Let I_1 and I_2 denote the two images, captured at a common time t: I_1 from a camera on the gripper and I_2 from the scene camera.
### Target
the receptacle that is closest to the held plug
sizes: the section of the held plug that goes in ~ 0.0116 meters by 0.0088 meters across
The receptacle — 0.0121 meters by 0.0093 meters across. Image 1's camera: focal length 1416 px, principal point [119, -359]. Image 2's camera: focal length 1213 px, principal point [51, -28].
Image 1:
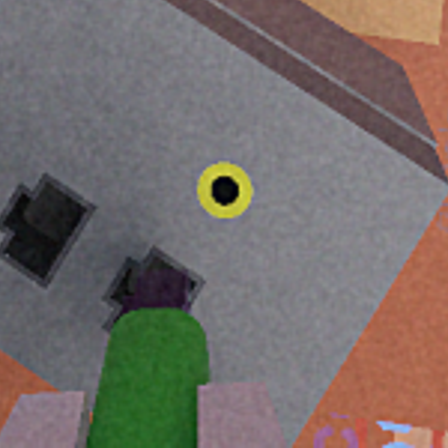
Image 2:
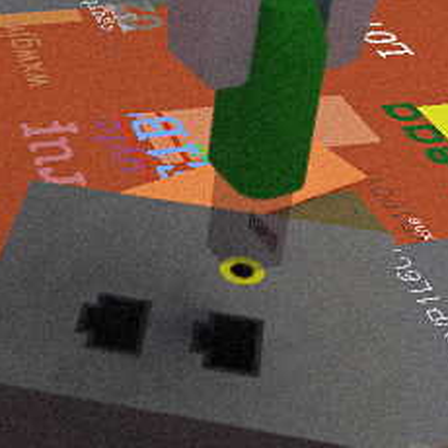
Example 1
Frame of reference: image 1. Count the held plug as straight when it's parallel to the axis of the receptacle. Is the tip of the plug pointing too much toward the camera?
Yes

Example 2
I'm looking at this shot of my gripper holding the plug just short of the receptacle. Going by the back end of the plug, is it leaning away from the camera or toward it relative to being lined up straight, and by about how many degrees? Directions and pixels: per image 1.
Away from the camera, 3°

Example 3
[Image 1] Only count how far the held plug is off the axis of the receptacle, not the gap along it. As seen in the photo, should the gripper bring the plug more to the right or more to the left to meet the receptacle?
It should bring it more to the left.

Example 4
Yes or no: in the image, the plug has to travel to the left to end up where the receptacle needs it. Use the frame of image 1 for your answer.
Yes

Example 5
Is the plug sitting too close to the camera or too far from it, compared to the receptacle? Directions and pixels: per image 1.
Too close

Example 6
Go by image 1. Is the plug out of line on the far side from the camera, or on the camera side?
On the camera side, 5.2 mm.

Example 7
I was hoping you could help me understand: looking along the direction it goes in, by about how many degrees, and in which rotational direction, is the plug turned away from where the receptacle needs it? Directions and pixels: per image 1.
37° counterclockwise
